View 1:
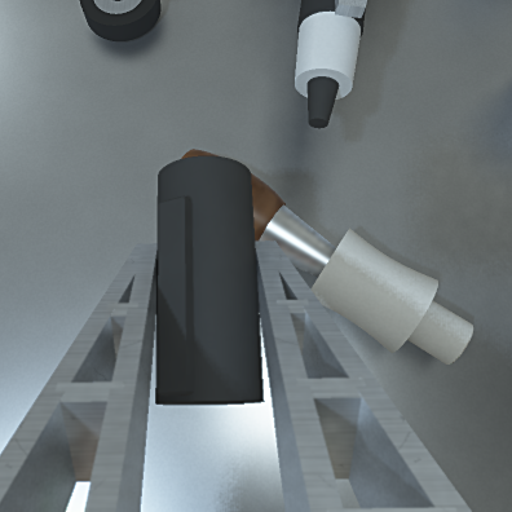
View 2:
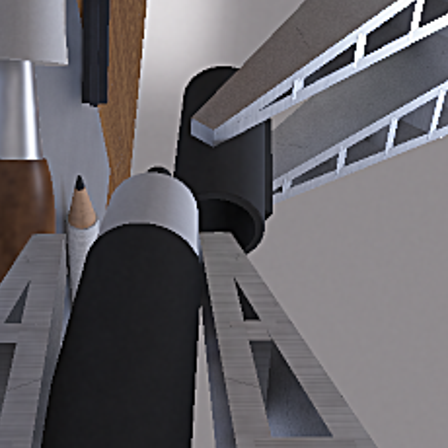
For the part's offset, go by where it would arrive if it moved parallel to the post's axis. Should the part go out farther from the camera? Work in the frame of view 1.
Yes

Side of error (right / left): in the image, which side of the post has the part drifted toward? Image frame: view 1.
Left

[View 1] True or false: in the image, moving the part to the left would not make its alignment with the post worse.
False

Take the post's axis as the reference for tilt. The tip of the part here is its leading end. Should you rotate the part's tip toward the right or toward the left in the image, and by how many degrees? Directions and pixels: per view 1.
Toward the right, 12°

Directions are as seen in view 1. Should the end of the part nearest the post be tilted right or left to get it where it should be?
right

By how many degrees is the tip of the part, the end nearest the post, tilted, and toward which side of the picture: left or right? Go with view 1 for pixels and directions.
12° to the left
